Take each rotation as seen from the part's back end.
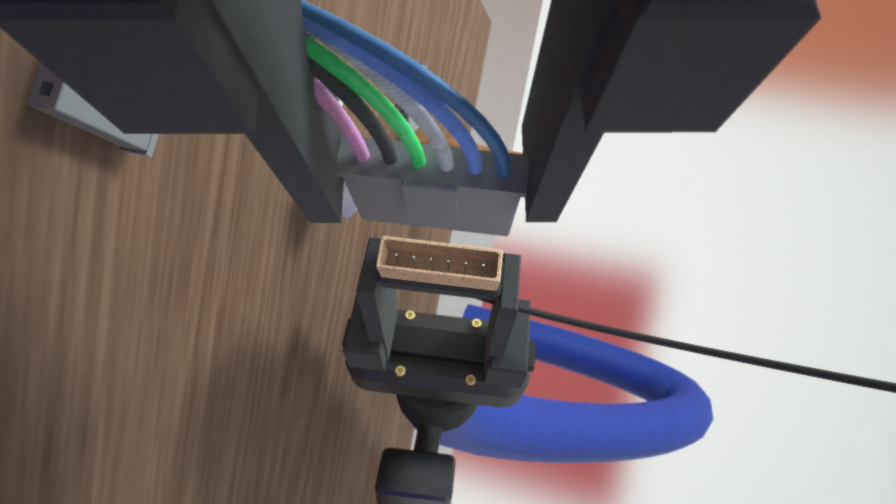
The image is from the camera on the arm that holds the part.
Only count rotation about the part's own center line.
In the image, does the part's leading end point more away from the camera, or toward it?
Away
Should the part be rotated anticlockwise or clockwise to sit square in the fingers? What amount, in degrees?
7° anticlockwise
